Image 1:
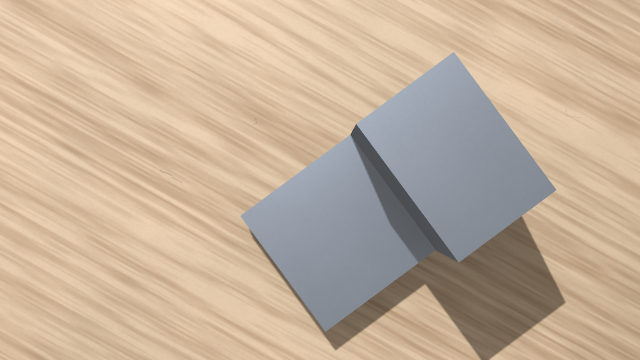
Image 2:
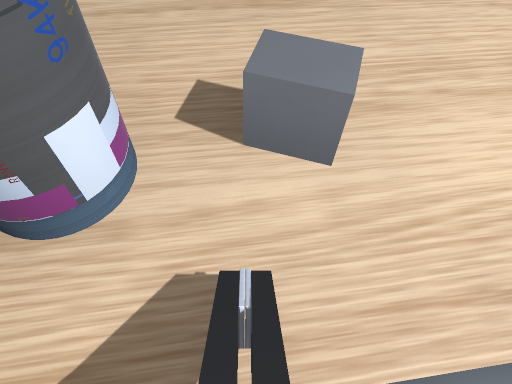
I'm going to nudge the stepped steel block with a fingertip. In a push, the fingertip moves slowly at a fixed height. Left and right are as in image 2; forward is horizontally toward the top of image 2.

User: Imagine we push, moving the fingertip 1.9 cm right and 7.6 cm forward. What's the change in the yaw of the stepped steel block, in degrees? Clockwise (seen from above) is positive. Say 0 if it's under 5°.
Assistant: 0

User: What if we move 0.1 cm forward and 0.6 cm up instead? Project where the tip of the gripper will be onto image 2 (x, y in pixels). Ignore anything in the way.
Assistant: [245, 279]
